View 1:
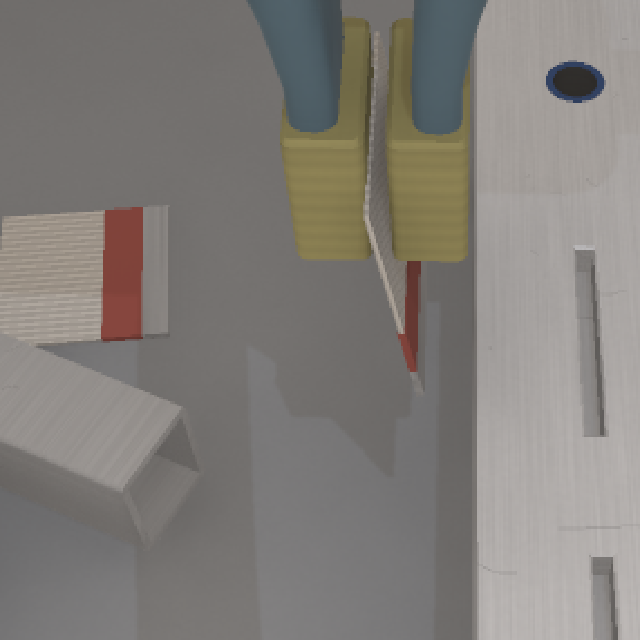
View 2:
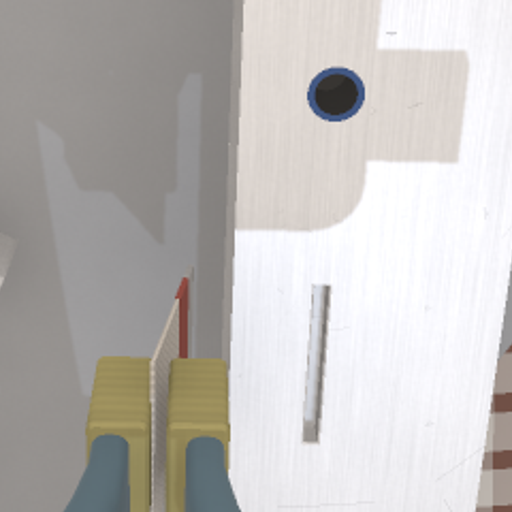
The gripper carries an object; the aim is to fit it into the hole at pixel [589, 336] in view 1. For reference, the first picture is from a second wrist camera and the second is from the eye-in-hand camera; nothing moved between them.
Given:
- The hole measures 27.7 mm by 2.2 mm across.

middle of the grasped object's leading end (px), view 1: (423, 306)
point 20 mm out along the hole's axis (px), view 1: (610, 201)
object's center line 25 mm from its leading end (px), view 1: (373, 125)
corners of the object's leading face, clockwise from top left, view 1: (421, 226), (428, 225), (424, 393), (416, 394)
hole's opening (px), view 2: (316, 367)
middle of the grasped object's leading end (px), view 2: (189, 344)
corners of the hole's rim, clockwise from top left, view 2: (314, 286), (329, 286), (317, 443), (303, 443)
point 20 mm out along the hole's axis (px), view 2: (333, 454)
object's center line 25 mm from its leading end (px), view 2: (153, 449)
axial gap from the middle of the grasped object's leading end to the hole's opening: 0.4 mm
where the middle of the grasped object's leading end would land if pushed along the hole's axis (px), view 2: (189, 342)
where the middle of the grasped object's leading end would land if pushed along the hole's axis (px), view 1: (423, 308)
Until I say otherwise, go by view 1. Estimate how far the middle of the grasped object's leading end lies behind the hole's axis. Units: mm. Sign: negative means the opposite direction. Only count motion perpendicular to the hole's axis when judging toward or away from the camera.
2.7
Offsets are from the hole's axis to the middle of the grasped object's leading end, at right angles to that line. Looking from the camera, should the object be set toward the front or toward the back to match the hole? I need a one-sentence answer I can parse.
It should be set toward the front.
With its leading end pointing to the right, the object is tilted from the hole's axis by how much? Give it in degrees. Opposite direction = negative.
10
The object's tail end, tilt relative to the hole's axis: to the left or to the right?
left
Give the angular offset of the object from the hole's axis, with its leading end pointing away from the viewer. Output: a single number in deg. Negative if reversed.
0
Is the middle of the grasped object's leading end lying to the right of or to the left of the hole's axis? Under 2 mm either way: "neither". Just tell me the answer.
left
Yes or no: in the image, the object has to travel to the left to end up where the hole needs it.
No
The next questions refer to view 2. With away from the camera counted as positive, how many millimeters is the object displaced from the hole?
-6.1 mm
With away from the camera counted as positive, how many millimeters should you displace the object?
6.1 mm
